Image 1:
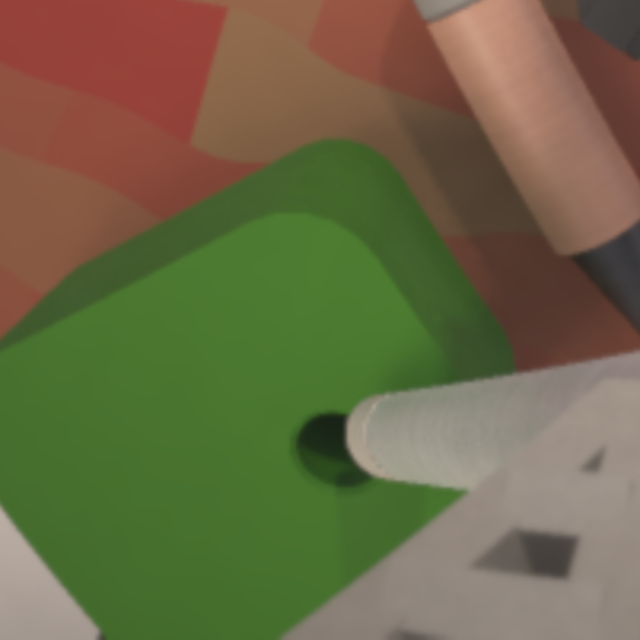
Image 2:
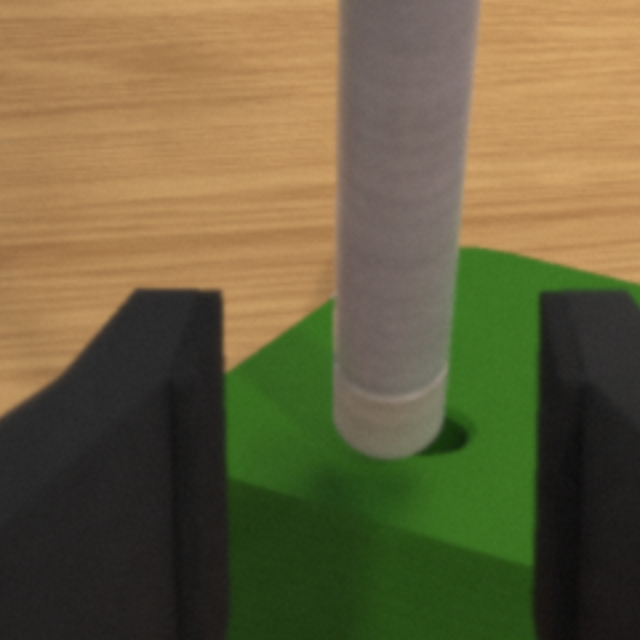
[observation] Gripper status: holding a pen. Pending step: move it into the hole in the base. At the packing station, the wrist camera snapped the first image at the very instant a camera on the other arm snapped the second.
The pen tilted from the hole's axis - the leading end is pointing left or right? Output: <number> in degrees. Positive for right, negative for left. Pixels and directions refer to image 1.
-12
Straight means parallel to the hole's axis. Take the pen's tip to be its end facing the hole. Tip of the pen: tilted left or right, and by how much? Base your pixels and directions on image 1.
Left by 12°
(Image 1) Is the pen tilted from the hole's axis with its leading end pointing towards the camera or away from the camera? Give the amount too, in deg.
30° away
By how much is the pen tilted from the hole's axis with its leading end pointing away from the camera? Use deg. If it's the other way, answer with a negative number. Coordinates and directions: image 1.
+30
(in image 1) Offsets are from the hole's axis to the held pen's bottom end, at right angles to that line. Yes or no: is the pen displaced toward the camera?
Yes
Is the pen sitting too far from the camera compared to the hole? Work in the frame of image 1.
No
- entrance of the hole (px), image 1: (338,453)
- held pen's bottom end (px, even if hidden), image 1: (387,436)
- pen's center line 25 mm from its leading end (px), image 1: (443,436)
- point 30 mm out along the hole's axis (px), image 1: (313,575)
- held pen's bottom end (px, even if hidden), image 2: (387,416)
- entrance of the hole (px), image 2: (414,426)
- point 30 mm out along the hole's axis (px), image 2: (437,145)
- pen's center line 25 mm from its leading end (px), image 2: (395,265)
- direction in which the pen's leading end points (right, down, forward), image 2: [-0.03, 0.52, 0.86]
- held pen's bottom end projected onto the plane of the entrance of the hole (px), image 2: (384,462)
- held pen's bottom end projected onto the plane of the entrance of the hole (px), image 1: (389,419)
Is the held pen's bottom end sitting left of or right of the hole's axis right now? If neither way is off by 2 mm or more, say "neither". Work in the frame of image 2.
left
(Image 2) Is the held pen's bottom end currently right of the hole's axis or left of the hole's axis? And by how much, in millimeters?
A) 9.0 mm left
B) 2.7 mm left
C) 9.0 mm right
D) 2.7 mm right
B
